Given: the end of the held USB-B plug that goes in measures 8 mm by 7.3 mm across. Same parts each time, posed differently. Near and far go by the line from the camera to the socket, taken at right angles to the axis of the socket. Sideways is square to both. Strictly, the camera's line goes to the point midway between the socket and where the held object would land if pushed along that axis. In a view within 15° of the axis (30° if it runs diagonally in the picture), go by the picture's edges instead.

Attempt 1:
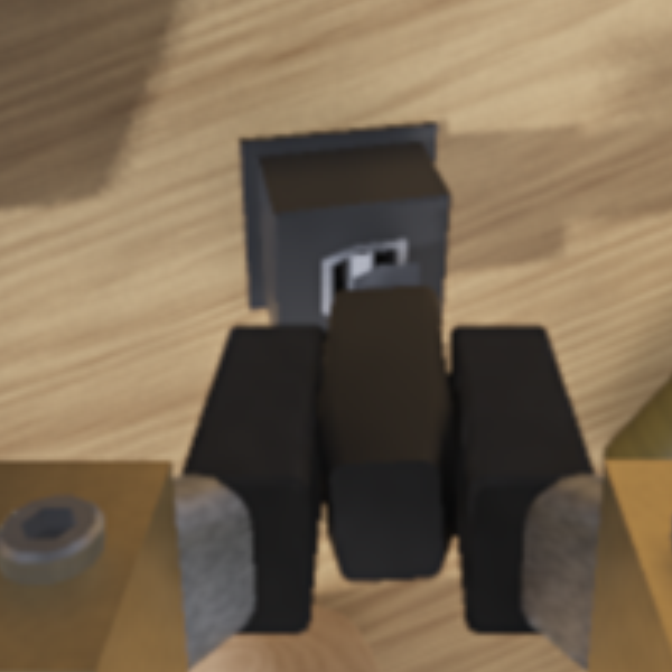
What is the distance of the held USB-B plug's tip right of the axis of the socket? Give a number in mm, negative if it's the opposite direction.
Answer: 2

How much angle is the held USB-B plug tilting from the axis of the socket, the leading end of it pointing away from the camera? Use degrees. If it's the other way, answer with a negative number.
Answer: 17

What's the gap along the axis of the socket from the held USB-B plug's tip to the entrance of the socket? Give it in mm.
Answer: 4 mm

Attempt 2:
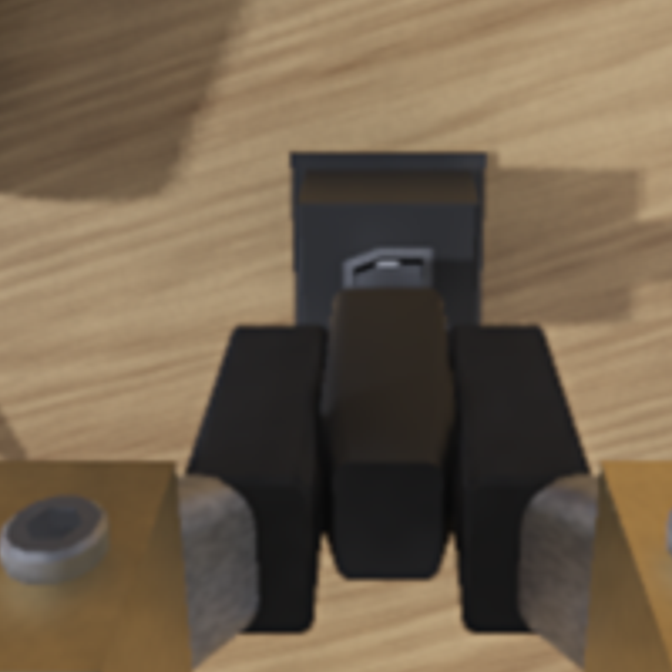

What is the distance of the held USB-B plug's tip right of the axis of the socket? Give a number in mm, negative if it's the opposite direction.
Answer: 0

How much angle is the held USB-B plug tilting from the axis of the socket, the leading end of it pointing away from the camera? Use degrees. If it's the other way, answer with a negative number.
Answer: 0

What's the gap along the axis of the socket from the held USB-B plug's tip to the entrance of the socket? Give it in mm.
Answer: 2 mm

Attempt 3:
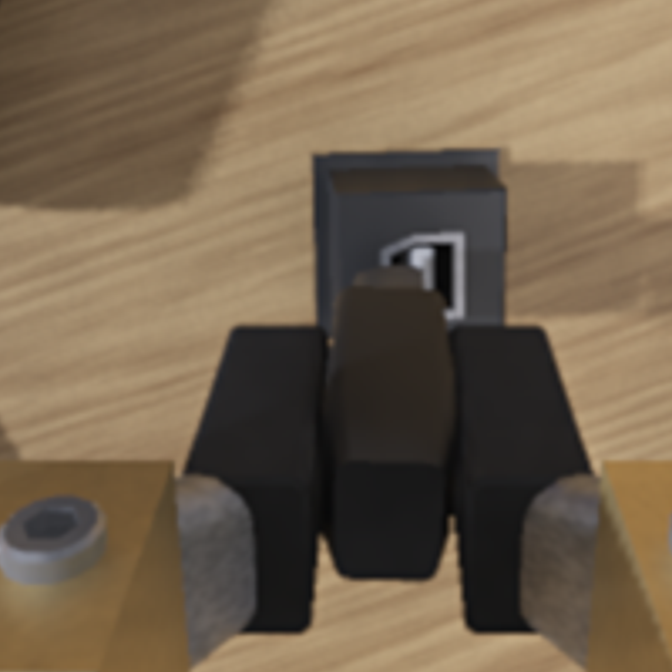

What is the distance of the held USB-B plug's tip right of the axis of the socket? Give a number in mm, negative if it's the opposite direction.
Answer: -4

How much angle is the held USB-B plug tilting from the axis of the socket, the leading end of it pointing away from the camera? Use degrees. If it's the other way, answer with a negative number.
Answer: -2

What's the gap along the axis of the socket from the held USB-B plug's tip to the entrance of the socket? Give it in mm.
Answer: 5 mm
